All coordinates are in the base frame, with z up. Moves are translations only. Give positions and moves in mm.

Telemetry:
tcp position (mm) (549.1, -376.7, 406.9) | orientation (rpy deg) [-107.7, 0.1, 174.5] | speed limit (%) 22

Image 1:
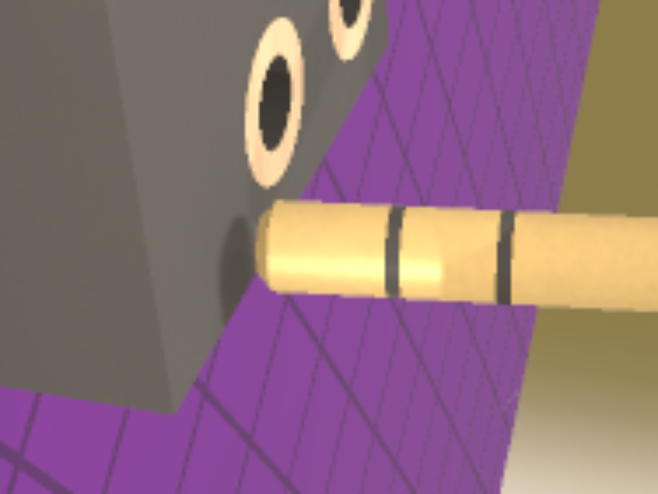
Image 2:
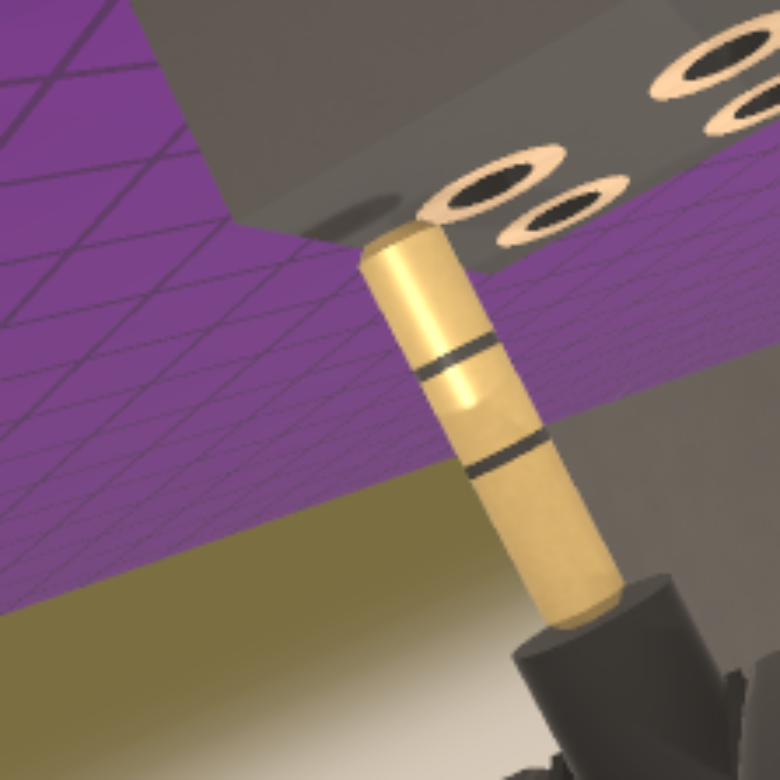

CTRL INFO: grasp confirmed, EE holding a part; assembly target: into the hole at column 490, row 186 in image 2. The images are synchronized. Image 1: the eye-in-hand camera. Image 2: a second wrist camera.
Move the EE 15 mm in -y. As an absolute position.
(549.1, -391.7, 406.9)
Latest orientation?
[-107.7, 0.1, 174.5]
